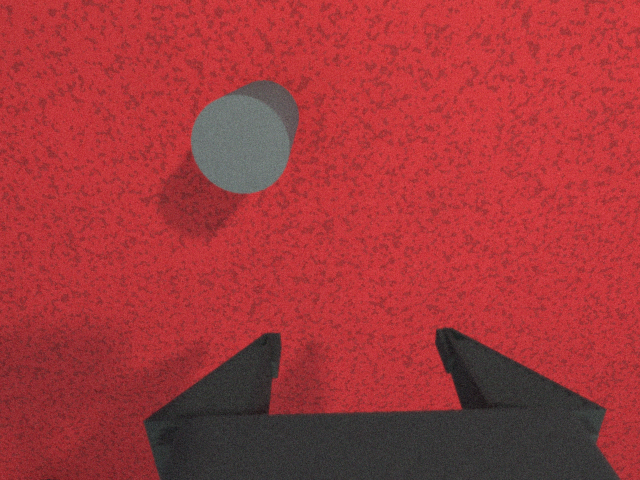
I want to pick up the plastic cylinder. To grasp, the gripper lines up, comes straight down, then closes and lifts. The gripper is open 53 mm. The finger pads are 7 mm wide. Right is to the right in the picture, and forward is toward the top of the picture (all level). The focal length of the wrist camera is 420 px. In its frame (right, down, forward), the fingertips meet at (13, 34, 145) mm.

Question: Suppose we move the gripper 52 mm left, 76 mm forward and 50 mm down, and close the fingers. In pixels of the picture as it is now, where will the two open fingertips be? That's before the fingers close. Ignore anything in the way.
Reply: (148, 92) and (287, 87)

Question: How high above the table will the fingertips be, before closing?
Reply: 49 mm

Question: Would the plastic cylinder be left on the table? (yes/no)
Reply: yes

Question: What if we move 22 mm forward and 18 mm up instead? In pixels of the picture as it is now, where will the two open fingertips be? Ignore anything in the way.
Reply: (273, 319) and (460, 313)

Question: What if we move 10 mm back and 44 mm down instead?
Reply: (290, 296) and (408, 293)
